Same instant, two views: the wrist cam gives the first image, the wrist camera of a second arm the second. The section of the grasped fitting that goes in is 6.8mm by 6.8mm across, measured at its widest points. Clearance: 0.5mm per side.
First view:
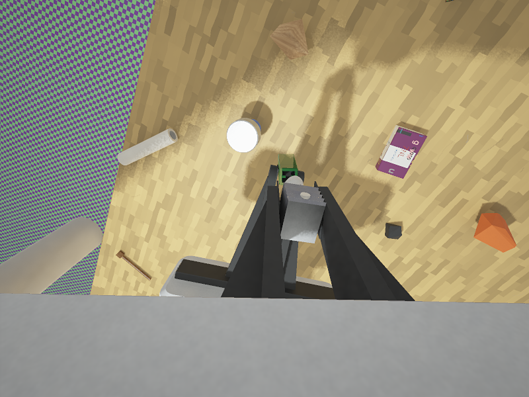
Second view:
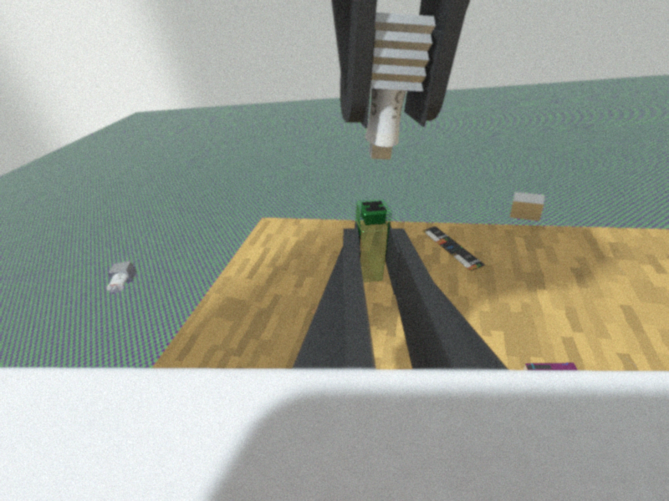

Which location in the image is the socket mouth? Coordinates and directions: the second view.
(374, 206)
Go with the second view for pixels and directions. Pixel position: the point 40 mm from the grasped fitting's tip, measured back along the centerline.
(398, 18)
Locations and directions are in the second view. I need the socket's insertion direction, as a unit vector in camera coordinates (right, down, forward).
[-0.03, 0.81, 0.58]
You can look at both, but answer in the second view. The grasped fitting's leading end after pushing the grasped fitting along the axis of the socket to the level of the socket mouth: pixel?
(374, 204)
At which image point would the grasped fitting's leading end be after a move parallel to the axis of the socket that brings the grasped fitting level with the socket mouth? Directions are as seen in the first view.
(289, 174)
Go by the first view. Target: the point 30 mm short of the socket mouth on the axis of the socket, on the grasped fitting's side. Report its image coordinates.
(292, 196)
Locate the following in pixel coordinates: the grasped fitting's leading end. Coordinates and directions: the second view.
(379, 155)
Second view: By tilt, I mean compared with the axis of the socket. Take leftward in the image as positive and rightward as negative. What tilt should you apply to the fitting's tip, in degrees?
-2°
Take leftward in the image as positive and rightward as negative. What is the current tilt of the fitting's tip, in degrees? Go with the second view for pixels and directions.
2°
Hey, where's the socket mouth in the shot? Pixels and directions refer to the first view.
(288, 176)
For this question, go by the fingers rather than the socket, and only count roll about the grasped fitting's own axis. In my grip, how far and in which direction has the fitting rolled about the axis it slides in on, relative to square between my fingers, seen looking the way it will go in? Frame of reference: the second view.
9° clockwise
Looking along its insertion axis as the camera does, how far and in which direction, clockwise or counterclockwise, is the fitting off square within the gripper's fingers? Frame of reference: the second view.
It's 9° clockwise off square in the fingers.
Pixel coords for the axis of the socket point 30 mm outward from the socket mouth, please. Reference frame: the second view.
(382, 124)
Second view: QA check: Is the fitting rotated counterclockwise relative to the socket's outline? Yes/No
No
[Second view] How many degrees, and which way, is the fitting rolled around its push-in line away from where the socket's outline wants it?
9° clockwise.
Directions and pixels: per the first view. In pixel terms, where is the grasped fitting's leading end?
(291, 185)
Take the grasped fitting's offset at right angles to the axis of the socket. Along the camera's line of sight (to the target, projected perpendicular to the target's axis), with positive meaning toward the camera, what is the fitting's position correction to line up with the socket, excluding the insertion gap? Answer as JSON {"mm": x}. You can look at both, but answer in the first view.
{"mm": -1.5}
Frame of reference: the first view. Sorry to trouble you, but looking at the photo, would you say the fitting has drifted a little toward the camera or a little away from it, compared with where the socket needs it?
toward
